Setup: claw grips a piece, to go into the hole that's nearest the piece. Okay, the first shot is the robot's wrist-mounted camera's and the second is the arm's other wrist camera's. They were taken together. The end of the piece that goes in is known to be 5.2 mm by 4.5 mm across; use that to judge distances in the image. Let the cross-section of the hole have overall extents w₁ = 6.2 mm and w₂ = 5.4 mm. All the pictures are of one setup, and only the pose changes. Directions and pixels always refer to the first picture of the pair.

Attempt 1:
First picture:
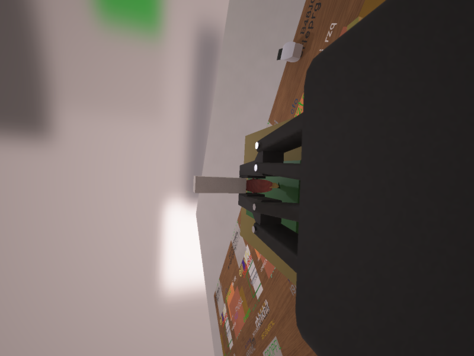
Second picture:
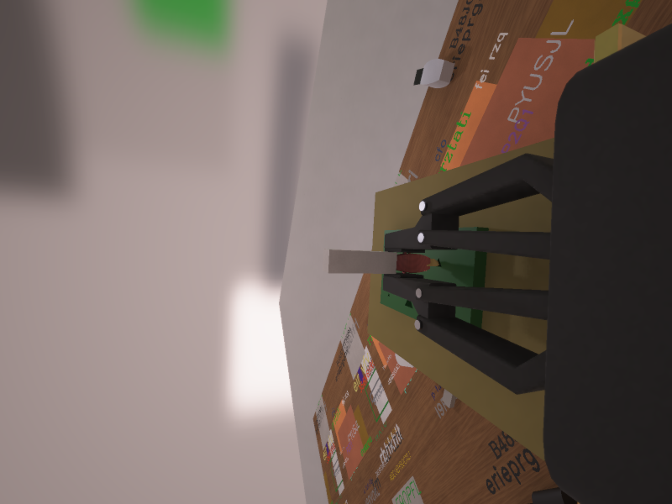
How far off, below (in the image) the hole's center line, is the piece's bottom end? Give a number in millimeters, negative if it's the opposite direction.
0.0

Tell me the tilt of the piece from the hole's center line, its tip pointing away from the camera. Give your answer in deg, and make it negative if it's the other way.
0

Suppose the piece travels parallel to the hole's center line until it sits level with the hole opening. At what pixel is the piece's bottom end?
(278, 186)

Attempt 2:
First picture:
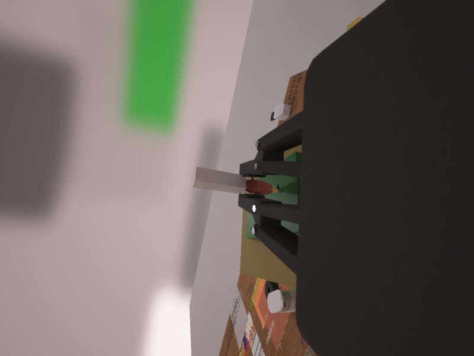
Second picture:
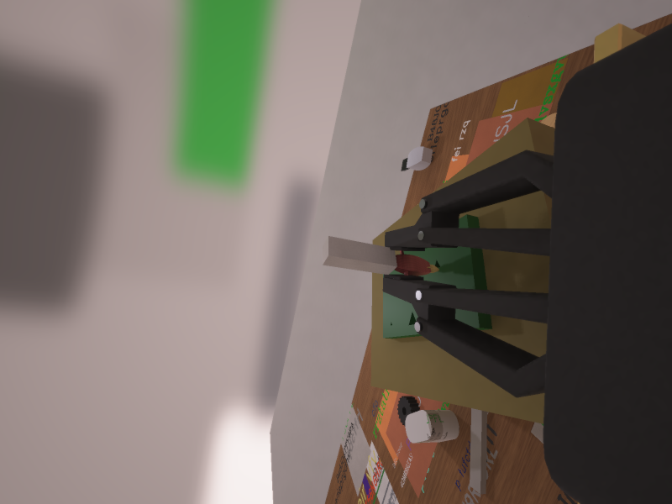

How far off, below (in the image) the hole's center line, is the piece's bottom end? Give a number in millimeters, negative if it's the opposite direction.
2.7

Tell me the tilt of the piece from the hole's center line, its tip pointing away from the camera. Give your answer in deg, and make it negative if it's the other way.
0

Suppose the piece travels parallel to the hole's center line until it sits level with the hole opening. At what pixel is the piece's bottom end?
(278, 190)
